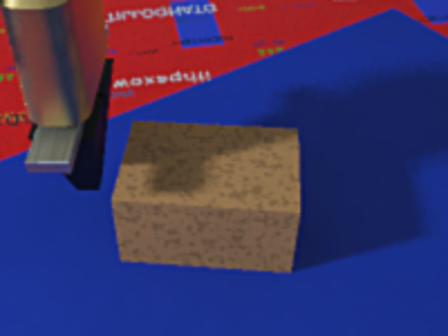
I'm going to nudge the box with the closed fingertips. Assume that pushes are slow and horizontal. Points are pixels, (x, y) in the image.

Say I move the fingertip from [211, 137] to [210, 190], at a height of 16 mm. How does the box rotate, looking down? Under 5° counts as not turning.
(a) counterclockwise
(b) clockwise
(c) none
c
